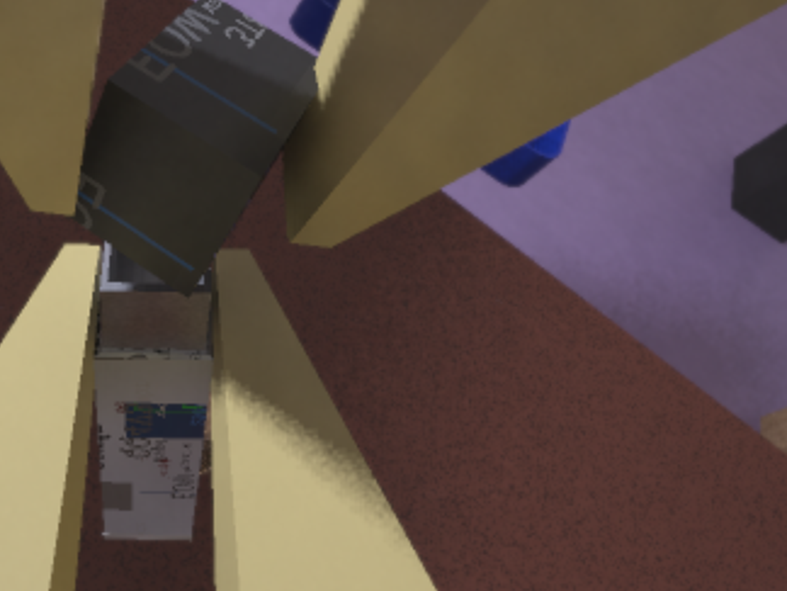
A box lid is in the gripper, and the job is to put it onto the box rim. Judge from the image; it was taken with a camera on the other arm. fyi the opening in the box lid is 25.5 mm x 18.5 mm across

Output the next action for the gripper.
Swing the box lid's back end 16 degrees left, pivoting on its leading end. Roll it 28 degrees counterclockwise, as seen from its back end. Move the box lid 2 mm left and 1 mm farther from the camera. Then push it straight on.

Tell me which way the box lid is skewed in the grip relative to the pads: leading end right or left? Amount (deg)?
left, 8 degrees

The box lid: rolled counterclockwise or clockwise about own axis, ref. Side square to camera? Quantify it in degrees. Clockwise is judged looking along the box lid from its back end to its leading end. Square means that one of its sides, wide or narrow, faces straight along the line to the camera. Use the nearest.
clockwise, 9 degrees

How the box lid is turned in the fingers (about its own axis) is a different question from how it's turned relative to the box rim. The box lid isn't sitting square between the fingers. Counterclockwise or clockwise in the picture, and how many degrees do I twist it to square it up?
Counterclockwise, 27°

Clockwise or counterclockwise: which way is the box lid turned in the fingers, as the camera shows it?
clockwise

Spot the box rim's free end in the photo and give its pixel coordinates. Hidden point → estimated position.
(157, 229)

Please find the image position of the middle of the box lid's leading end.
(169, 195)

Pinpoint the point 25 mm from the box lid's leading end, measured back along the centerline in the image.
(227, 78)

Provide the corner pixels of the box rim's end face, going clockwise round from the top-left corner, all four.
(111, 173), (207, 177), (211, 293), (99, 290)

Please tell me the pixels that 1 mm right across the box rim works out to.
6.1

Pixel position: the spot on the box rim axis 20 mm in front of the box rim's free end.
(160, 141)

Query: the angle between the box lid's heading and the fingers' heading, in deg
12 degrees

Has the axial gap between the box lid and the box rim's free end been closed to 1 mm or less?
no

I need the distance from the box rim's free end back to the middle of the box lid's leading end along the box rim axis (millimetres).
10 mm

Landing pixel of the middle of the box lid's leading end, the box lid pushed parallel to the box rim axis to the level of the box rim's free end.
(167, 236)
